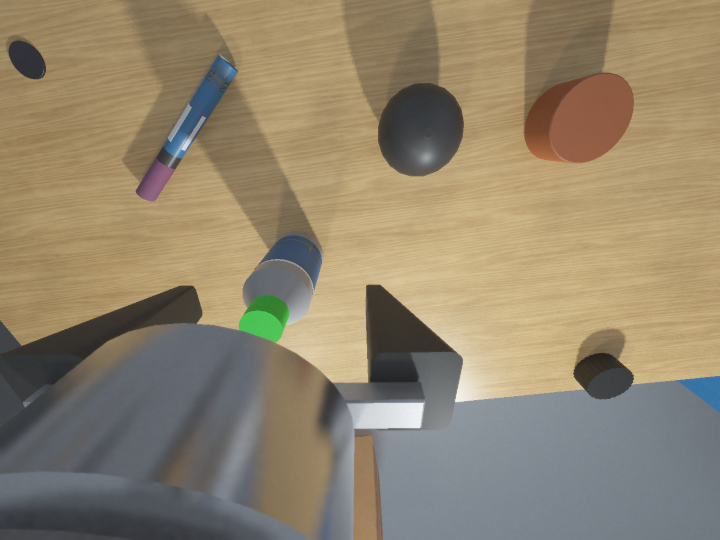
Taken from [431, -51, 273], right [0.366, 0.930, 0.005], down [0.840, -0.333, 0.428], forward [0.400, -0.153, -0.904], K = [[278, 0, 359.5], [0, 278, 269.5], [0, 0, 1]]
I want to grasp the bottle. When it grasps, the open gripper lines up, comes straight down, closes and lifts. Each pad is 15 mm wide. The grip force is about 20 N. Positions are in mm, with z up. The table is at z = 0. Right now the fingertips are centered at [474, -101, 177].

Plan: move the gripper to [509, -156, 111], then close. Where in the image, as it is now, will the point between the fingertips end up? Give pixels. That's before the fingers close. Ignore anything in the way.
[259, 314]

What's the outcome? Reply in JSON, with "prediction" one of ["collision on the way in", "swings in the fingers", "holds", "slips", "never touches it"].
{"prediction": "holds"}

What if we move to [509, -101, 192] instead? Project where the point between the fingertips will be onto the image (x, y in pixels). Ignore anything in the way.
[314, 388]

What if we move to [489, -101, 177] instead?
[298, 327]

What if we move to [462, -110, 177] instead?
[245, 281]

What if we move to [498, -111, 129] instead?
[307, 295]

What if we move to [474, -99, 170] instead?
[290, 290]

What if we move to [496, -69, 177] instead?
[376, 318]
